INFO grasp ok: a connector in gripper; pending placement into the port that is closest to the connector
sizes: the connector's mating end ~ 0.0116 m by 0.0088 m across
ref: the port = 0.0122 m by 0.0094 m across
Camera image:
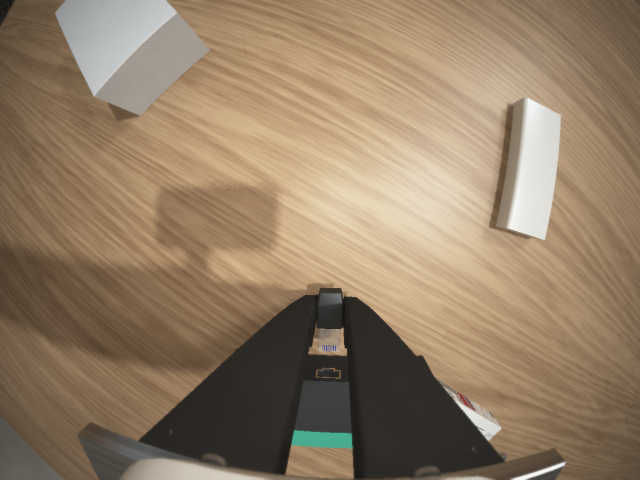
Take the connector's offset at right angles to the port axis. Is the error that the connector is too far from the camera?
Yes
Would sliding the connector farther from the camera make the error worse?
Yes
